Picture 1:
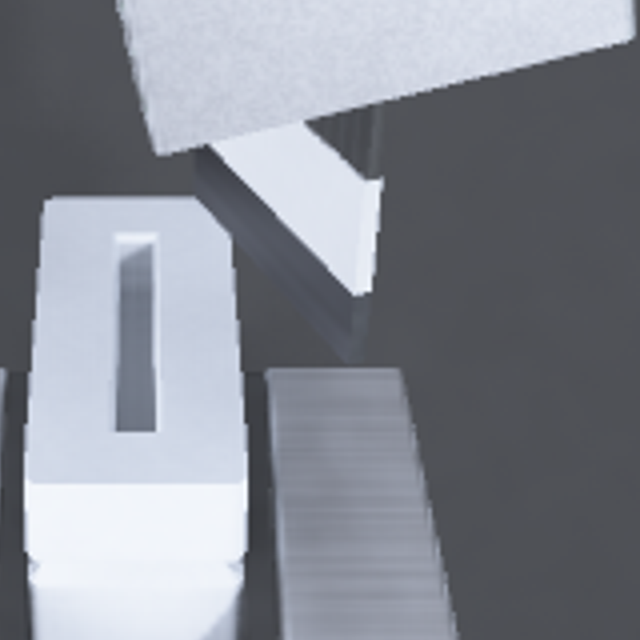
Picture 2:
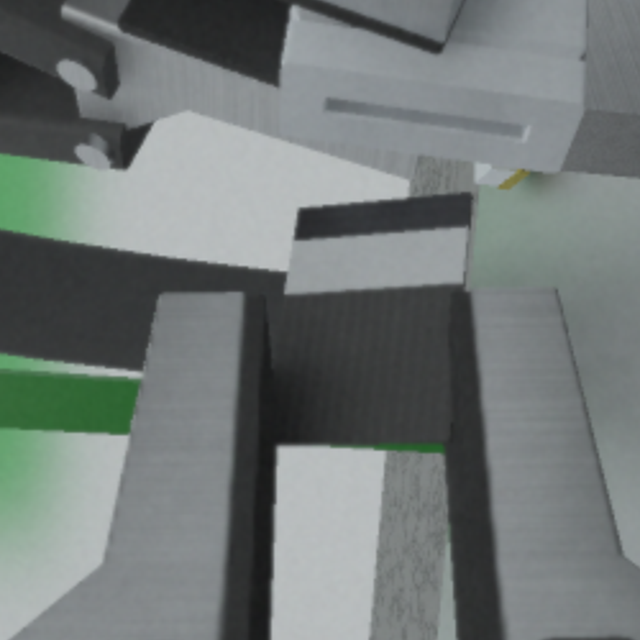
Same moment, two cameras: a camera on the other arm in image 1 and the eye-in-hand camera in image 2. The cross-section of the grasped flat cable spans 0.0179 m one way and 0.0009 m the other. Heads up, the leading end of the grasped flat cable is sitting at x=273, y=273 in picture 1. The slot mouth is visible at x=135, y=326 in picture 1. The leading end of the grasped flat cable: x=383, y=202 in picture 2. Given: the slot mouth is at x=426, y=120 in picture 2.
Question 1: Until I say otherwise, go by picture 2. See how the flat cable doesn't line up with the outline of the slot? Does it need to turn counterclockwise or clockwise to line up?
clockwise
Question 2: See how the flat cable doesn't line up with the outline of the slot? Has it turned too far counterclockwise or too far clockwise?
counterclockwise
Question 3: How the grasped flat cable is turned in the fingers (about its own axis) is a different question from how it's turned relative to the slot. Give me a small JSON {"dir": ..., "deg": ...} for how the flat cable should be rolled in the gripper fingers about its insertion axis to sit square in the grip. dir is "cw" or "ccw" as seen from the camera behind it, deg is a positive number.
{"dir": "cw", "deg": 18.0}
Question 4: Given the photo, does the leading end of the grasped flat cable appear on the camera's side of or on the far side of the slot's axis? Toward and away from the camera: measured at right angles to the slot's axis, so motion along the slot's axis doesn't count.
far side
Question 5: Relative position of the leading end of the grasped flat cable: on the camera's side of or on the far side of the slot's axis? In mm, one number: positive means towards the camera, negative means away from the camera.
-7.0
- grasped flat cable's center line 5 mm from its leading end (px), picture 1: x=278, y=187
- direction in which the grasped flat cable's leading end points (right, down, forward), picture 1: [0.00, 0.77, 0.63]
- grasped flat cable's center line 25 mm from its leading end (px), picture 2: x=354, y=435
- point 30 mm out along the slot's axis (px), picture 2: x=395, y=407
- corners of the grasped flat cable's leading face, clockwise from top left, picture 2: x=298, y=207, x=471, y=191, x=473, y=196, x=301, y=212
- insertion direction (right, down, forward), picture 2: [0.11, -0.90, 0.42]
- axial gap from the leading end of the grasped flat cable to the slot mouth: 5.1 mm
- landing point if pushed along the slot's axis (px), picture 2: x=388, y=159
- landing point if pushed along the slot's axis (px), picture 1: x=269, y=354
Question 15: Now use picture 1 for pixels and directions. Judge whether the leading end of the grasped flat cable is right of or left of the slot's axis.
right
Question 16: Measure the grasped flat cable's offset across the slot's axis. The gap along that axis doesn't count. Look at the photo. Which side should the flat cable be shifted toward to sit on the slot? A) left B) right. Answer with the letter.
A
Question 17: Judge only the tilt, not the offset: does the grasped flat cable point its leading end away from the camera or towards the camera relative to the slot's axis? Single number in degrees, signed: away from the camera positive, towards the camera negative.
0.2
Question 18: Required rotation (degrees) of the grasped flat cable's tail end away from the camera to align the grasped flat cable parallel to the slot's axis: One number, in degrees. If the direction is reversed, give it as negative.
0.2
